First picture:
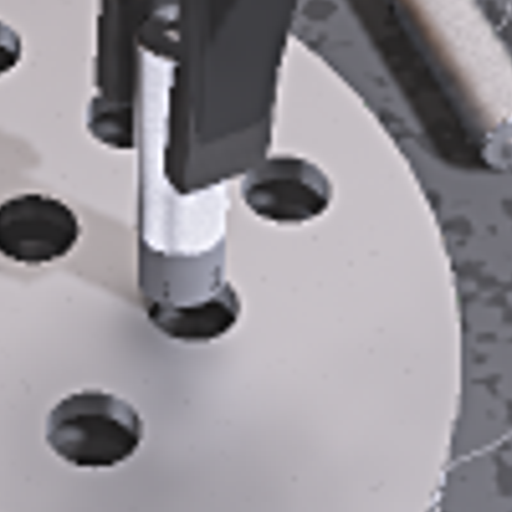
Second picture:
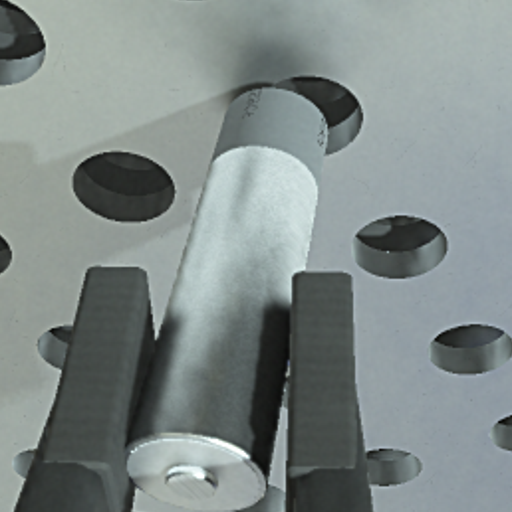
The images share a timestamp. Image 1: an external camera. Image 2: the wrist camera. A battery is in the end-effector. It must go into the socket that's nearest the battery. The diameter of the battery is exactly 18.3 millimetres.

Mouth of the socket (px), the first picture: (192, 305)
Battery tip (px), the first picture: (181, 278)
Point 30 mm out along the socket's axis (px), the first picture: (201, 207)
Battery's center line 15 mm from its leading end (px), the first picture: (181, 224)
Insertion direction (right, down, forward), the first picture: [-0.01, 0.63, 0.78]
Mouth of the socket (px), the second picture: (307, 118)
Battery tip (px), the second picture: (276, 127)
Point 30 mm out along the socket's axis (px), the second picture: (304, 249)
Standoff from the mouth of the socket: 2.8 mm
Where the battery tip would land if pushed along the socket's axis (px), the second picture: (276, 116)
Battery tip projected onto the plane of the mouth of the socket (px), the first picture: (180, 287)
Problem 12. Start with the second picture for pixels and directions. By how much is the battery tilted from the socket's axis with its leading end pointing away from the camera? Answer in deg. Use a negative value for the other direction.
1
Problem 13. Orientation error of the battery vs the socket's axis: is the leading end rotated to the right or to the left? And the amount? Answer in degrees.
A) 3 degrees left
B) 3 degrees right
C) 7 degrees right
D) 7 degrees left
C
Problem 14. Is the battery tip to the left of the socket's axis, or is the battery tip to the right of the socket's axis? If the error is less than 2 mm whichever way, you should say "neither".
Left
